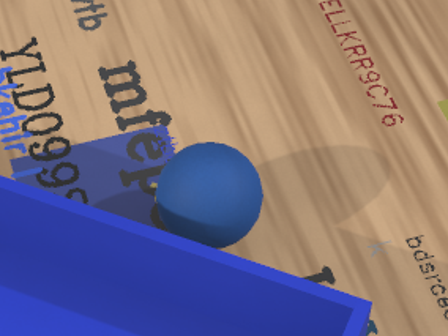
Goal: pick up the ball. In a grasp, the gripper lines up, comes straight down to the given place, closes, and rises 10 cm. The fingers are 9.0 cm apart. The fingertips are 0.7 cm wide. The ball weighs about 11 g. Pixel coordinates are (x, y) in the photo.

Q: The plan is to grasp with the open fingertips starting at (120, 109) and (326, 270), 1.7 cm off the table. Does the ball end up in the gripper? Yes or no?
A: Yes
